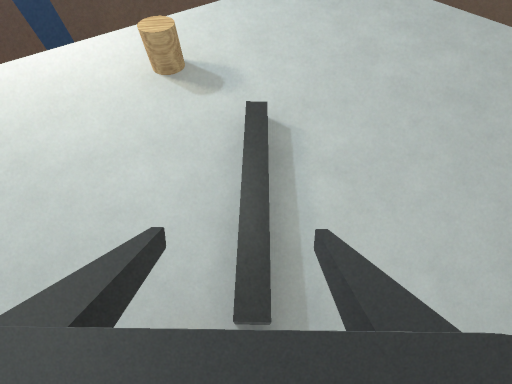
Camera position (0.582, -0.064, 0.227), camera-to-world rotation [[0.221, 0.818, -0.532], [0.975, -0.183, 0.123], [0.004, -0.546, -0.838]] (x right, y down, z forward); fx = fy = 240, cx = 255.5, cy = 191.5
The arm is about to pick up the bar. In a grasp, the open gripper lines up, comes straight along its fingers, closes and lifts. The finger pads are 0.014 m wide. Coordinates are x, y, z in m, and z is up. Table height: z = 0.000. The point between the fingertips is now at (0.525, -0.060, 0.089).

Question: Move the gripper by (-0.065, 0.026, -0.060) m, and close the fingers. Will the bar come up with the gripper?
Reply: Yes.

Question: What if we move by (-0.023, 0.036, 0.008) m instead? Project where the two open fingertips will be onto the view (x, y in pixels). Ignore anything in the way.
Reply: (217, 188) and (357, 190)

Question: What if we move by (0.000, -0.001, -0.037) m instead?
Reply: (179, 256) and (303, 257)
